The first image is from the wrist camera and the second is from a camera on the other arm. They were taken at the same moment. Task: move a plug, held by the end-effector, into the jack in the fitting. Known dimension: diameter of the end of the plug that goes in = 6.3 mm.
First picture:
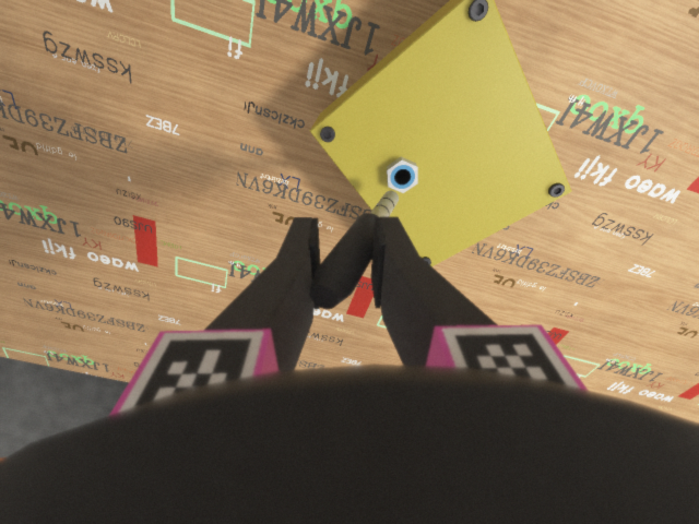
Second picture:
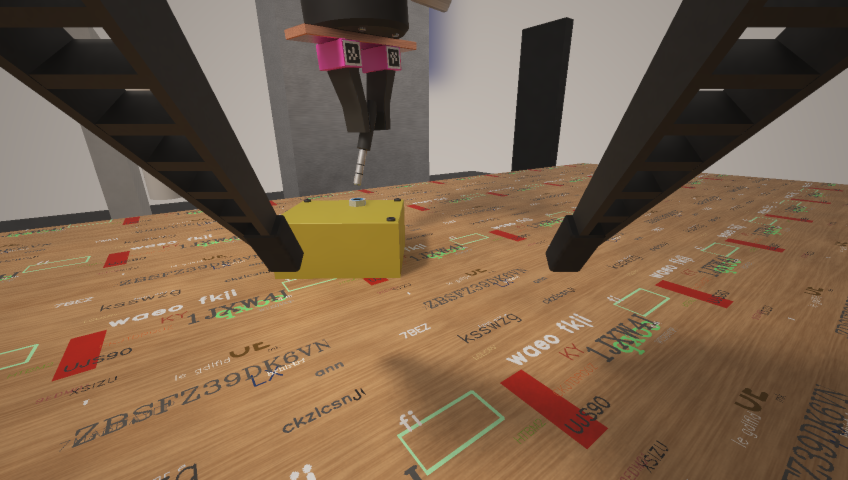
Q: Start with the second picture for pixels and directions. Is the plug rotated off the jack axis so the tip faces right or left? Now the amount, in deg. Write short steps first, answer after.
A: Tip at (357, 185)
50 mm back along its center line: (367, 124)
If it were straight, that would be at (352, 121)
The difference has a component of 15.7 px right
At about 1.26 px/mm, that's 15.7 / 1.26 = 12.5 mm
Its tail end leans asin(12.5 / 50) = 14° that way, so its tip points left
Answer: 14° left
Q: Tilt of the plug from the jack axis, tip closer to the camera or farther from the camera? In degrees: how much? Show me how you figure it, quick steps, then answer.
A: If it were straight, the plug would be seen about 81° from end-on
It's seen about 92° from end-on
Its tail end leans 92 - 81 = 11° farther from the camera, so its tip points closer to the camera
Answer: 11° closer
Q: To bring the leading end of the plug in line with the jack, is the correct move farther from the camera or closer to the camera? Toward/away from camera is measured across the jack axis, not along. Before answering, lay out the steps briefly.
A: The second picture: tip at (357, 185), jack at (357, 199)
The first picture: tip at (391, 197), jack at (402, 177)
Let g be the gap along the axis, d the offset away from the second picture's camera, and s the offset to the right in the second picture
s ≈ 0.6 mm
In the second picture it looks 11.8 mm out along the axis: 0.98 g + 0.2 d = 11.8
In the first picture it looks -6.4 mm across the axis (right is positive): -0.88 d - 0.47 s = -6.4
Solving: g = 10.6 mm, d = 7.0 mm
Answer: closer
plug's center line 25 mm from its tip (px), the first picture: (374, 222)
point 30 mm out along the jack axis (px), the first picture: (411, 206)
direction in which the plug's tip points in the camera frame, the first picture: [0.35, -0.51, 0.79]
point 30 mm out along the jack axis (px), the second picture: (354, 162)
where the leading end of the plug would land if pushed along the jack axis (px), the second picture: (357, 197)
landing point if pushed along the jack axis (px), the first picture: (389, 187)
